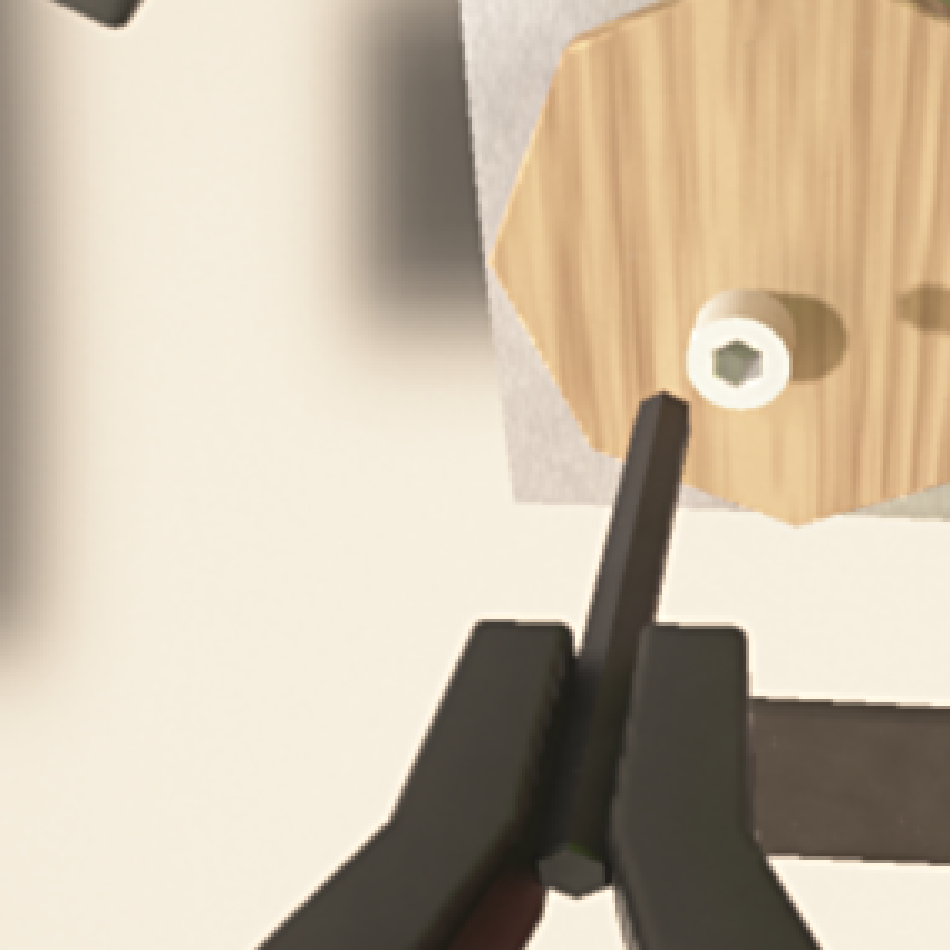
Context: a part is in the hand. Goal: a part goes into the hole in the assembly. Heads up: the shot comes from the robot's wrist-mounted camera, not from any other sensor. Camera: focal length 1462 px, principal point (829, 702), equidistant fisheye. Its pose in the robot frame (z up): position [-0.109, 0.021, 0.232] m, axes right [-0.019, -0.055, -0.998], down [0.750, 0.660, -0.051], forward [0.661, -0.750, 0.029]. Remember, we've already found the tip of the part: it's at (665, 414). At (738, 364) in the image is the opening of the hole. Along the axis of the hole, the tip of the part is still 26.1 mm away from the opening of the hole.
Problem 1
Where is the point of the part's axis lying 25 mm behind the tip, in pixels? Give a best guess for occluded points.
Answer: (638, 542)
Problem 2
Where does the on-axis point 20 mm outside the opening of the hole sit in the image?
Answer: (719, 444)
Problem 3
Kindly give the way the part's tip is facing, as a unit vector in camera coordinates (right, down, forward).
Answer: [0.02, -0.66, 0.75]
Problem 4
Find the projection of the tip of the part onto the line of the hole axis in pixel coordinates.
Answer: (713, 472)
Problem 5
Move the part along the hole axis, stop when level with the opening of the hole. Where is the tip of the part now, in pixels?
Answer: (696, 311)
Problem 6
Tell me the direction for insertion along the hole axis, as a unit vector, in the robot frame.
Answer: [0.00, -1.00, 0.00]
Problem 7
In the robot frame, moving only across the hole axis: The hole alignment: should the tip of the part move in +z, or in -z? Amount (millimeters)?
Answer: 5.2 mm -z
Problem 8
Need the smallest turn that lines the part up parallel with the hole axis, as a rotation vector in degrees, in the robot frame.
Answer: [2, 0, 0]
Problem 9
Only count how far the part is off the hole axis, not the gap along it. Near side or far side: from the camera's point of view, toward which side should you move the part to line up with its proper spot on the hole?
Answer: Far side
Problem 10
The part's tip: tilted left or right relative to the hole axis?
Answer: left
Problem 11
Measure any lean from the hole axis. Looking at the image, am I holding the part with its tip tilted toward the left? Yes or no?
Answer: Yes
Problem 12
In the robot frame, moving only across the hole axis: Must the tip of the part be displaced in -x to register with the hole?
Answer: no
